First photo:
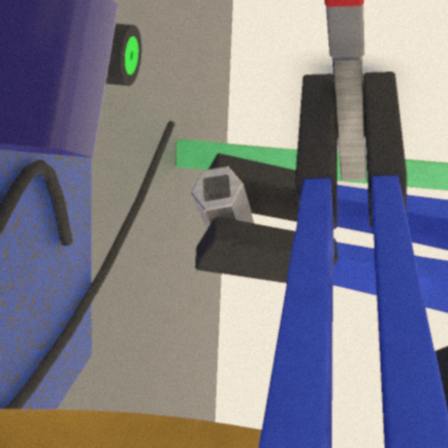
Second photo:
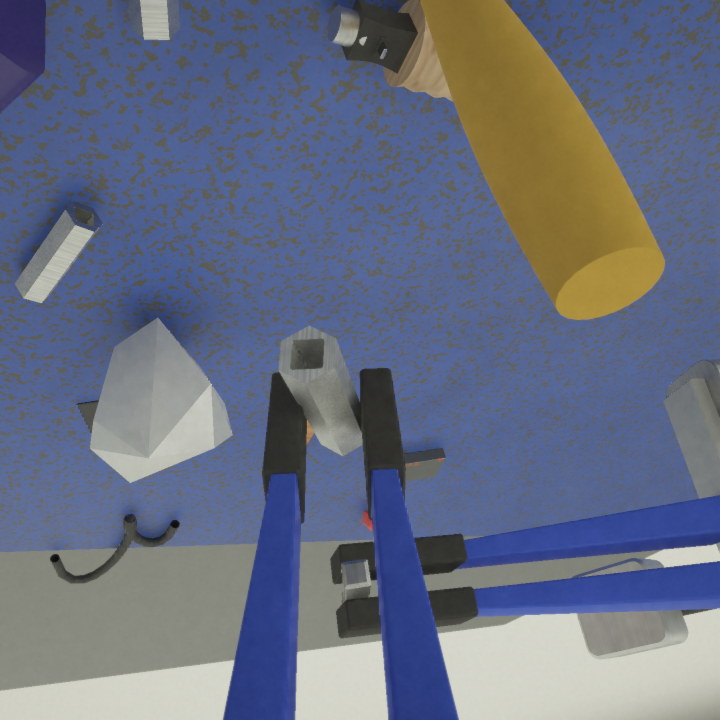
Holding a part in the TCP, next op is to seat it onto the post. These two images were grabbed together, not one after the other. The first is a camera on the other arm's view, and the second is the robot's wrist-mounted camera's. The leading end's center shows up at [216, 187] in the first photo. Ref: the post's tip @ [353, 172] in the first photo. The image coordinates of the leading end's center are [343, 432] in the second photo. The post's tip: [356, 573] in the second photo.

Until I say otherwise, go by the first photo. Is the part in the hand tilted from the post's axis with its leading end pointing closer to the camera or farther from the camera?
closer
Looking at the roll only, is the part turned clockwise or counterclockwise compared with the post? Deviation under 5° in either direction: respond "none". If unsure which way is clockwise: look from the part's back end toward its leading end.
clockwise
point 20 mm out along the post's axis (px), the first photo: [355, 217]
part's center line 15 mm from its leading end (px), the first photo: [226, 213]
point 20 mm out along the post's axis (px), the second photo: [356, 554]
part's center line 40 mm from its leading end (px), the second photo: [310, 361]
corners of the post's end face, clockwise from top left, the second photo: [343, 563], [365, 560], [368, 583], [346, 586]
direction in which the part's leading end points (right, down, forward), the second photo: [0.15, 0.45, 0.88]
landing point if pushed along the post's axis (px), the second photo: [344, 435]
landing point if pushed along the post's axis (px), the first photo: [215, 182]
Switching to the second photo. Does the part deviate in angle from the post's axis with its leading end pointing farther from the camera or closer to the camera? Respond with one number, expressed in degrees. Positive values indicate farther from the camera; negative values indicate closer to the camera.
0
